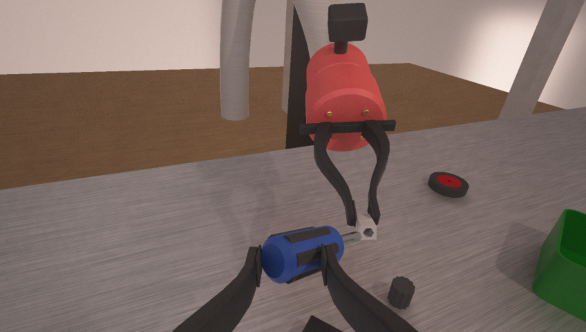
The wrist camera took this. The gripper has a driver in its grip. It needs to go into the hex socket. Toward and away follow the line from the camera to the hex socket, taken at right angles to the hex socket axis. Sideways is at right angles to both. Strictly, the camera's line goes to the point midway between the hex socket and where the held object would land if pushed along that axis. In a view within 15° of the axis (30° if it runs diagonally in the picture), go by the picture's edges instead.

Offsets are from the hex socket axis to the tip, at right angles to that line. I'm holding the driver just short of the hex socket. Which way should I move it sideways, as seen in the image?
Right.
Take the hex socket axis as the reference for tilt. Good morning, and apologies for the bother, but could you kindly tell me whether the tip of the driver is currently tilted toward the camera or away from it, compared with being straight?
Away
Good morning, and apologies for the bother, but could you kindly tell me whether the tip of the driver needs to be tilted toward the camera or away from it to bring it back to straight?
Toward
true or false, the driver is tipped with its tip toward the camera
false
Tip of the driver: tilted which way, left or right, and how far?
30° to the right
